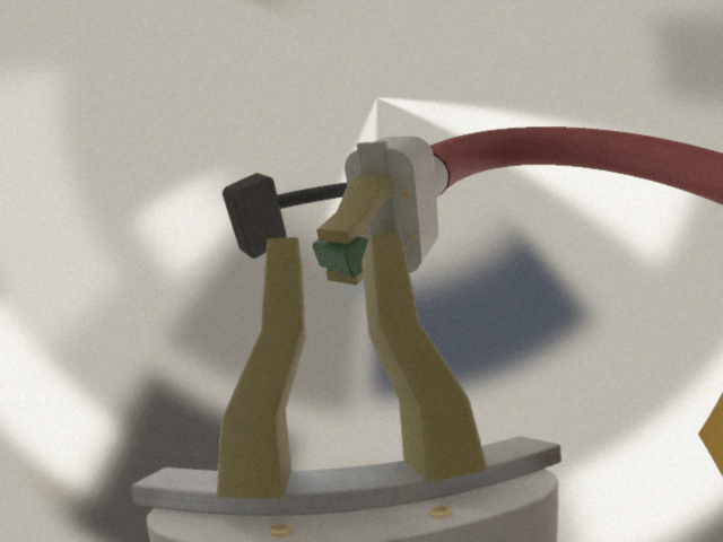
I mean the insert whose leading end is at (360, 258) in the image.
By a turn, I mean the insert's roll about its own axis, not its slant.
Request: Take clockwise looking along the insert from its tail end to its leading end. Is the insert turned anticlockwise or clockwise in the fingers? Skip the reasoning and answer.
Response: Clockwise
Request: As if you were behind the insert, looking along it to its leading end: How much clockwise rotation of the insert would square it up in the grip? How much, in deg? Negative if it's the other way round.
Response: -7
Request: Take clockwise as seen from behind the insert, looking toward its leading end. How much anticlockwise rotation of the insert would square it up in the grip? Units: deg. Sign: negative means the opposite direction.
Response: +7
